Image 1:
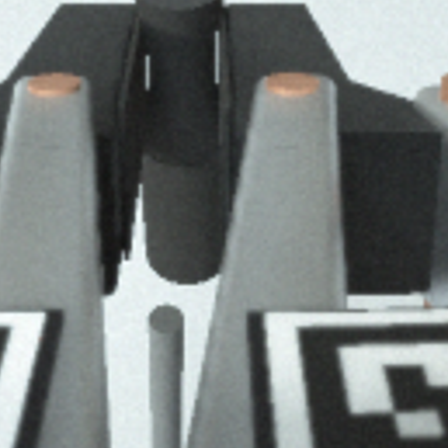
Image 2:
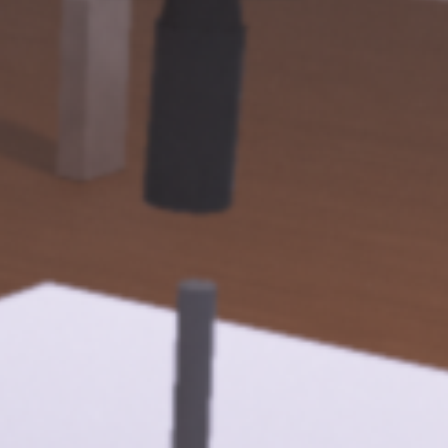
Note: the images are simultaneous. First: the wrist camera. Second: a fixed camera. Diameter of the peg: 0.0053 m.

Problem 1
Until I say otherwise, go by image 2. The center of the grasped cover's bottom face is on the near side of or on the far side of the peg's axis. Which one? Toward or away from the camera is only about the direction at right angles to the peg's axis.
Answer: near side
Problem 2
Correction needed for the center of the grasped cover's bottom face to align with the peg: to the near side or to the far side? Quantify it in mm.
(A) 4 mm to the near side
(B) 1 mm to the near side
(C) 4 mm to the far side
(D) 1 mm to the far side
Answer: C
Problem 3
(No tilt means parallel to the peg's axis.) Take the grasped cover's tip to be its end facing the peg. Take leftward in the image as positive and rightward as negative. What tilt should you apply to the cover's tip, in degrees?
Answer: -2.0°
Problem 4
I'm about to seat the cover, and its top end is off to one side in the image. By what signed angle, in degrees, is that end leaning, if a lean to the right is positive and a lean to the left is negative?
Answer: 2.0°
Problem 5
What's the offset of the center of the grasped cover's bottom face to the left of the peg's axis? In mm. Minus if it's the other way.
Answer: 2
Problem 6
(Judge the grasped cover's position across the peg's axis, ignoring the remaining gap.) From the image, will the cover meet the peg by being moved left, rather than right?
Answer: No
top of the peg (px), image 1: (166, 318)
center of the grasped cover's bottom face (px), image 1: (188, 252)
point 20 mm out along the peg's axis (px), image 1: (166, 232)
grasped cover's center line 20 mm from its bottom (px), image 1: (184, 154)
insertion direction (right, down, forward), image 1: [-0.02, 0.74, 0.67]
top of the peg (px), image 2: (197, 285)
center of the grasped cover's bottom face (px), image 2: (187, 203)
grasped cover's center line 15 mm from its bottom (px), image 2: (195, 91)
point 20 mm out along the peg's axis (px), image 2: (203, 138)
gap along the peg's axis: 12 mm
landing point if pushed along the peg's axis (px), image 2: (183, 292)
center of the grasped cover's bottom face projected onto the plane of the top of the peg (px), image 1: (187, 302)
